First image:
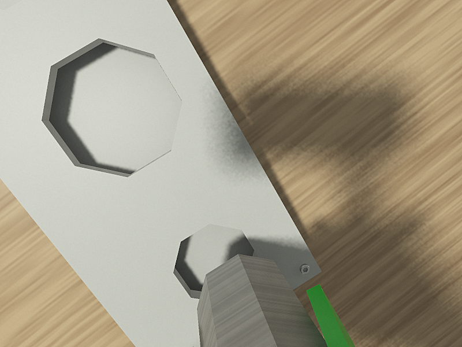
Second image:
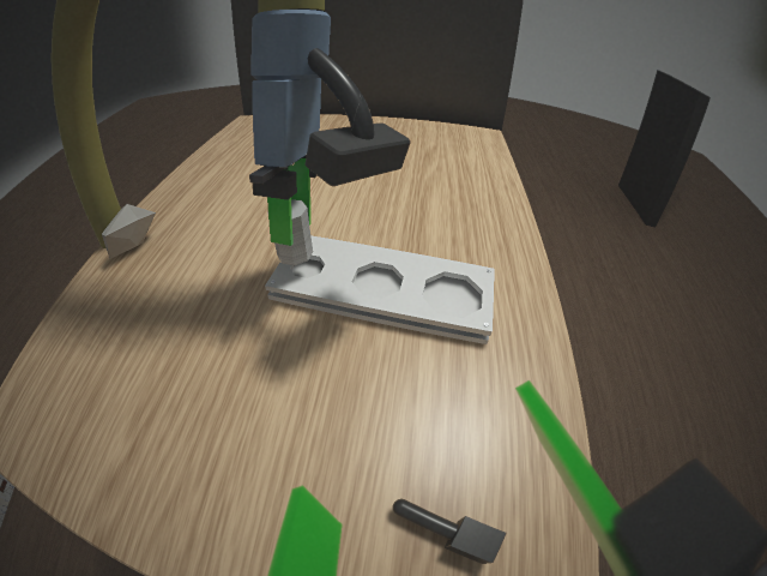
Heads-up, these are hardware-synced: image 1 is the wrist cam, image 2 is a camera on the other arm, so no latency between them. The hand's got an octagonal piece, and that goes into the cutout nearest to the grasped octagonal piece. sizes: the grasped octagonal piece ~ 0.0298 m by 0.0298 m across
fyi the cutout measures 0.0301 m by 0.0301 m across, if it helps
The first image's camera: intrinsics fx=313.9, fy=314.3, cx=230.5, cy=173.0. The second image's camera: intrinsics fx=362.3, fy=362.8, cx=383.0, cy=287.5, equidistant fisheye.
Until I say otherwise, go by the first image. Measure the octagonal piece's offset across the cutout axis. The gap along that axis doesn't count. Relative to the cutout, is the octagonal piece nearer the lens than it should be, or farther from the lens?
Farther

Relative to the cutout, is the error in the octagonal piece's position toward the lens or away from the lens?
Away from the lens

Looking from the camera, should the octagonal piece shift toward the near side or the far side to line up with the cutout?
Near side

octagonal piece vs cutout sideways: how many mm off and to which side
6.3 mm, right

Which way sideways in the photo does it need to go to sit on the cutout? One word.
left

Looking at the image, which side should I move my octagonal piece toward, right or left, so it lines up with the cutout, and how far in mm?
Left, 6.3 mm
